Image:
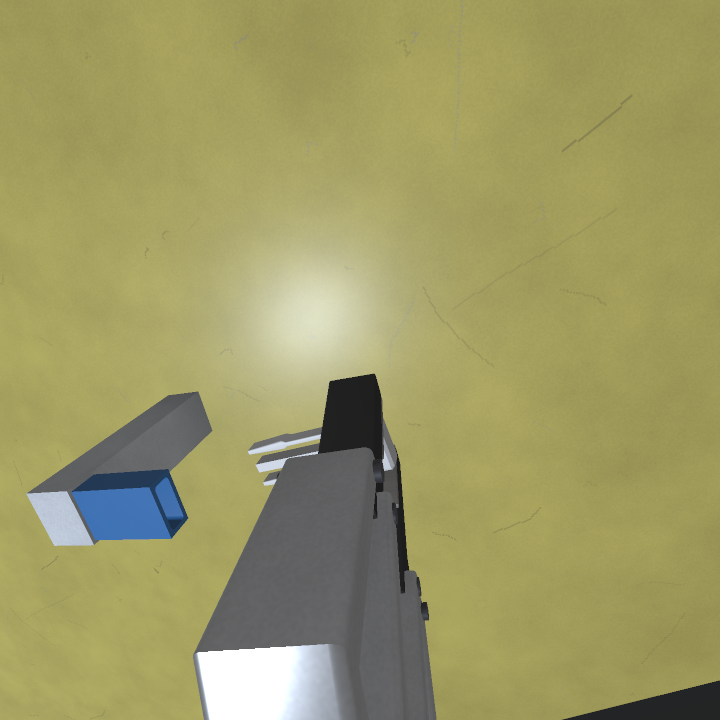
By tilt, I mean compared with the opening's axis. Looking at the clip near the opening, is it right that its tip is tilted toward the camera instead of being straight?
No

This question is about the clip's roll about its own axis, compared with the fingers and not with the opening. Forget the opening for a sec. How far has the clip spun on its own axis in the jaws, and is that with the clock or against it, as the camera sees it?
18 degrees with the clock

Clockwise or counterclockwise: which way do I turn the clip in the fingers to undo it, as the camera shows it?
counterclockwise

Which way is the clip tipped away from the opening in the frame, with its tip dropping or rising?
dropping

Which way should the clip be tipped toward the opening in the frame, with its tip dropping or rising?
rising

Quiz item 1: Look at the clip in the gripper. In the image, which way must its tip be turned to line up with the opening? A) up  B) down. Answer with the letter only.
A

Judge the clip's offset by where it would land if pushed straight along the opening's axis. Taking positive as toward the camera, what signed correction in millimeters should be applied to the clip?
+11 mm

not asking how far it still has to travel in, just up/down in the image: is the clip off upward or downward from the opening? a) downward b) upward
b

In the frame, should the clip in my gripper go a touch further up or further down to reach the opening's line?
down

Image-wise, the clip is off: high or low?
High
